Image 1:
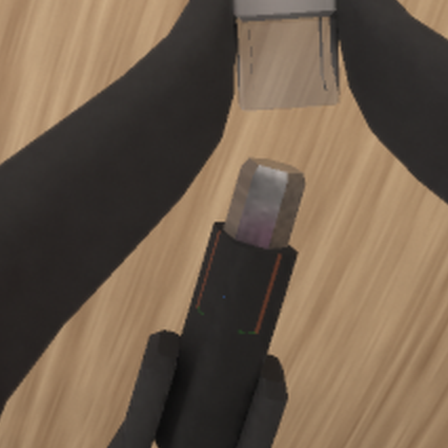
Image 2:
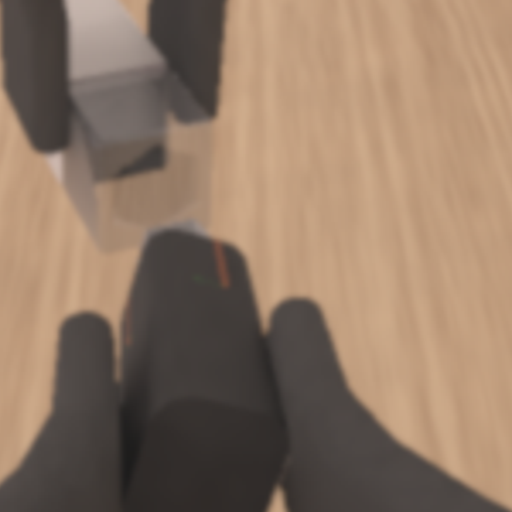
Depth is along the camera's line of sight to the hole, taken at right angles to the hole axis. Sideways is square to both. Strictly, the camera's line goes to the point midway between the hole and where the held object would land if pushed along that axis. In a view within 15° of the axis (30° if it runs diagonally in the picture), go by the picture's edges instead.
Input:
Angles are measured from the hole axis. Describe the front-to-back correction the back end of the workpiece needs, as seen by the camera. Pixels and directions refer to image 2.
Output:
Leaning away from the camera
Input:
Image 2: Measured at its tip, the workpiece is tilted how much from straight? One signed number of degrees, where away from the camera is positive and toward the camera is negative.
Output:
+25°
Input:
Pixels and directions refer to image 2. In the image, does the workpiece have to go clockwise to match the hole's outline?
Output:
No.
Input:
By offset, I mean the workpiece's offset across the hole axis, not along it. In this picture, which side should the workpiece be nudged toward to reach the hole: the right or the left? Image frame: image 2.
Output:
It should be nudged toward the right.
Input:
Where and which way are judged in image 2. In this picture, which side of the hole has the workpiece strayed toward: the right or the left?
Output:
It has strayed toward the left.
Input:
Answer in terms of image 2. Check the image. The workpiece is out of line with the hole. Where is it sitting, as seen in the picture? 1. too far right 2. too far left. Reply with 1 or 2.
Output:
2
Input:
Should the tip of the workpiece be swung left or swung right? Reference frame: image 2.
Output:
It should be swung left.
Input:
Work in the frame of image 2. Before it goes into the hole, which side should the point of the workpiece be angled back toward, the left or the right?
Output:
It should be angled back toward the left.
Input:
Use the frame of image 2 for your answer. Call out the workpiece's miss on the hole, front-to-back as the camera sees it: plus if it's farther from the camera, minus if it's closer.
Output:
-1 mm
